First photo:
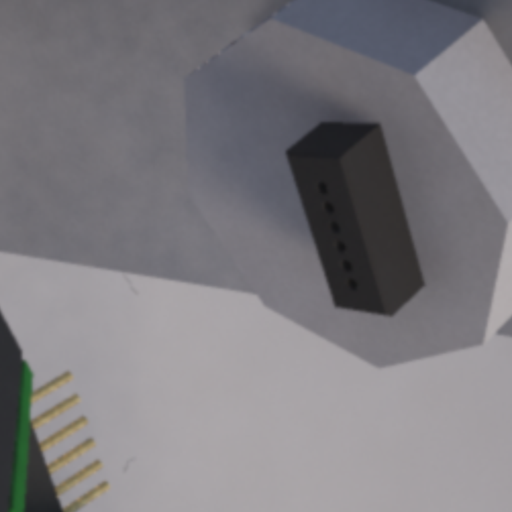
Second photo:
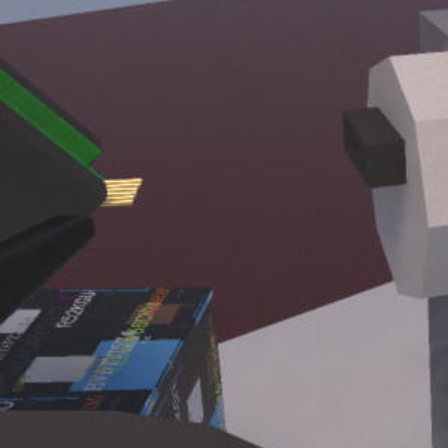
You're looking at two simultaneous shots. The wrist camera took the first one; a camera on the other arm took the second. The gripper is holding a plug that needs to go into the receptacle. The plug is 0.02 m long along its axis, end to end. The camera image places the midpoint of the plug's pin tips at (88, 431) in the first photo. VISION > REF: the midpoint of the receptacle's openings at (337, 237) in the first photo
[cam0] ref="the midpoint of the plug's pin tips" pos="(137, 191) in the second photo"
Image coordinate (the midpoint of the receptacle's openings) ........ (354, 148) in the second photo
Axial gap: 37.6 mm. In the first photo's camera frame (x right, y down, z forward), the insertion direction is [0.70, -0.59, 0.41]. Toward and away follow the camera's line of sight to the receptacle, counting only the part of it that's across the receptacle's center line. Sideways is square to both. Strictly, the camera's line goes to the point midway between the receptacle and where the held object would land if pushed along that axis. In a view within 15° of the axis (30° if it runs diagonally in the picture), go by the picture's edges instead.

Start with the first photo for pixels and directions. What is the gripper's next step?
Tilt the plug's tail end 7.3 degrees down in the image and 6.2 degrees away from the camera, pivoting on its leading end. Twist it 5.2 degrees clockwise, as seen from its tail end. Shift the plug 1.8 mm down in the image and 2.6 mm towards the camera. Then slide it straight in.
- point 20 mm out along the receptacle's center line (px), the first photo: (221, 338)
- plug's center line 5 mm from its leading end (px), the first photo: (52, 454)
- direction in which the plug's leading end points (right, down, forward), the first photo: [0.74, -0.45, 0.49]
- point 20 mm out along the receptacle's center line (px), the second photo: (241, 161)
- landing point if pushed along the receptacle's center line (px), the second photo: (355, 164)
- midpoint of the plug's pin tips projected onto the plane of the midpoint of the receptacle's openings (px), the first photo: (315, 234)
